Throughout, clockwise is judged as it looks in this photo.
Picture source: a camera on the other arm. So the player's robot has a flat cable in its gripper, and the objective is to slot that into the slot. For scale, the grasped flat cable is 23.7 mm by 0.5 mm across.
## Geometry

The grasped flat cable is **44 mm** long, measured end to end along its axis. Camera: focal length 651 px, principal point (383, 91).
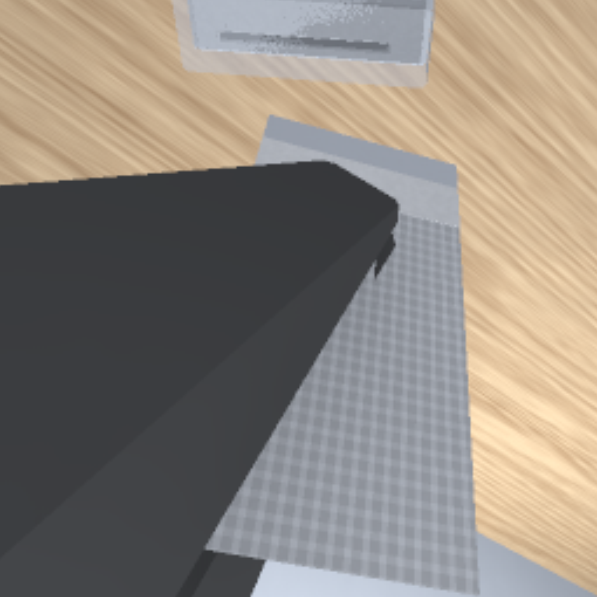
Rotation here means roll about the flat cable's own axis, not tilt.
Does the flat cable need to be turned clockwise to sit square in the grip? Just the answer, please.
No
